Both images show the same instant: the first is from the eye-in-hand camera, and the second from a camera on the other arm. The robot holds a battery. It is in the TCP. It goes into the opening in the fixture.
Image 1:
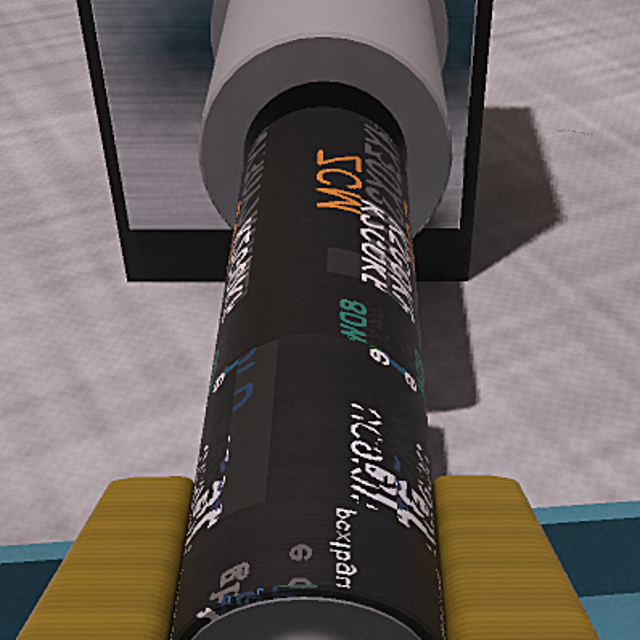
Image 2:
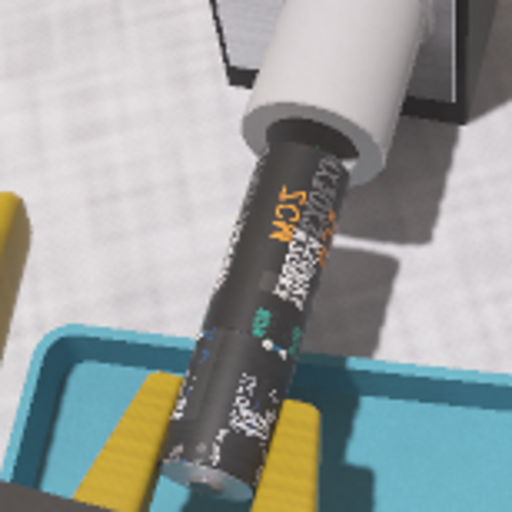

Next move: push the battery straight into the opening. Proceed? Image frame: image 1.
Yes. It's lined up and straight, so slide it straight in.
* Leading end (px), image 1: (324,184)
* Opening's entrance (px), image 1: (325,162)
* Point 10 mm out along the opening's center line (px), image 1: (324,206)
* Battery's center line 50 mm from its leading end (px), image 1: (313,512)
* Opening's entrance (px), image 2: (311,146)
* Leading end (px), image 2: (304,168)
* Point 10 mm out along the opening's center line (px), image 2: (297,189)
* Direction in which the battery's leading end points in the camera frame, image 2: [0.21, -0.83, 0.51]
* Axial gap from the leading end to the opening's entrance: 5.0 mm
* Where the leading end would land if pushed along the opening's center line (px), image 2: (311,146)
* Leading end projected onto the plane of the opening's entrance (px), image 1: (325,163)
